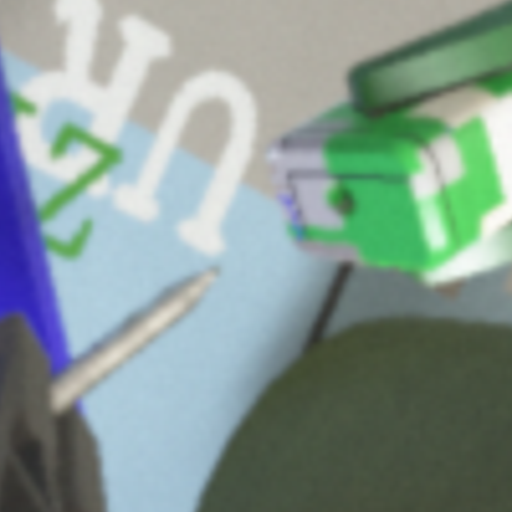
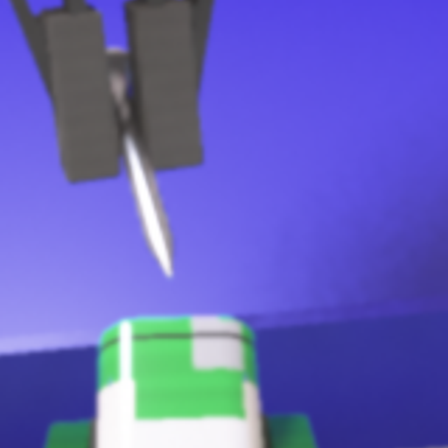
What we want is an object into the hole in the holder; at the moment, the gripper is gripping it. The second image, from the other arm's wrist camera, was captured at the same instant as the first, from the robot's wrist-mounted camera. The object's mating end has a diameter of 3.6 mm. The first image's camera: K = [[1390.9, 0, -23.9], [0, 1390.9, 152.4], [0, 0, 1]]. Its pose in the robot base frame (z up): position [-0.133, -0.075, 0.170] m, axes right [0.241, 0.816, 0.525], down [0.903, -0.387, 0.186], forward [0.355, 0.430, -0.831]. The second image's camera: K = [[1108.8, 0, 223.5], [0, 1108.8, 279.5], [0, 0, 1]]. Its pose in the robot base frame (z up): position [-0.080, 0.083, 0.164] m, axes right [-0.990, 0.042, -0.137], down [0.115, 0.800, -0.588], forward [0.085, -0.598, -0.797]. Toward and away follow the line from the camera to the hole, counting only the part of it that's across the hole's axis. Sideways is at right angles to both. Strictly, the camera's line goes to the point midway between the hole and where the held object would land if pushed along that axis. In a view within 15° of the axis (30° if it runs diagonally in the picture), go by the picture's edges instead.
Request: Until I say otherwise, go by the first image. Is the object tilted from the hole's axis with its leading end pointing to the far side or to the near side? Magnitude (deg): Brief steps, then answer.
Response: If it were straight, the object would be seen about 55° from end-on
It's seen about 68° from end-on
Its tail end leans 68 - 55 = 13° to the far side, so its leading end points to the near side
=> 13° to the near side

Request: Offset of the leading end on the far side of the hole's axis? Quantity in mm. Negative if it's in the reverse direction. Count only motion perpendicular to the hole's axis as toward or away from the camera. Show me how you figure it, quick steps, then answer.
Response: The first image: leading end at [220, 266], hole at [339, 198]
The second image: leading end at [170, 276], hole at [186, 370]
Let g be the gap along the axis, d the offset away from the first image's camera, and s the offset downward in the first image
s ≈ -0.6 mm
In the first image it looks 14.3 mm out along the axis: 0.76 g + 0.65 d = 14.3
In the second image it looks 10.9 mm out along the axis: 0.87 g - 0.44 d + 0.21 s = 10.9
Solving: g = 15.0 mm, d = 4.5 mm
=> +4.5

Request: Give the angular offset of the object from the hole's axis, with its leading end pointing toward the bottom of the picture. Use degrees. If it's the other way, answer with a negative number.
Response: -6
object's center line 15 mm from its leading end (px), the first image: [114, 349]
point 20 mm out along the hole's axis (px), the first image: [210, 279]
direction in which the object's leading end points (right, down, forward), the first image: [0.78, -0.55, 0.29]
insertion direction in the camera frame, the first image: [0.79, -0.40, 0.48]
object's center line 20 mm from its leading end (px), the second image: [138, 165]
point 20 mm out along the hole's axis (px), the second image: [180, 218]
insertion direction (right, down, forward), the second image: [0.05, 0.83, -0.55]
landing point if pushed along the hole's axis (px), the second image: [173, 391]
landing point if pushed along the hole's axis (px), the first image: [313, 208]
